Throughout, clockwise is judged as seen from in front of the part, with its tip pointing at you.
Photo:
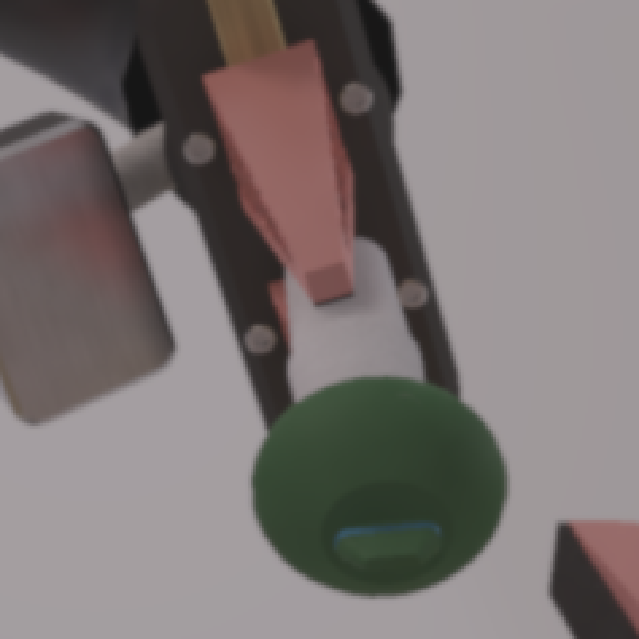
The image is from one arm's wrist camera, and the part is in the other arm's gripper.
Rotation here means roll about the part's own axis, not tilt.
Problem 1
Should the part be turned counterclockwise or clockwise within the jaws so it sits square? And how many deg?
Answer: Counterclockwise, 10°
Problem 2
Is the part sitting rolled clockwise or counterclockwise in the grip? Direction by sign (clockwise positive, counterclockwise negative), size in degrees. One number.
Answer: 10
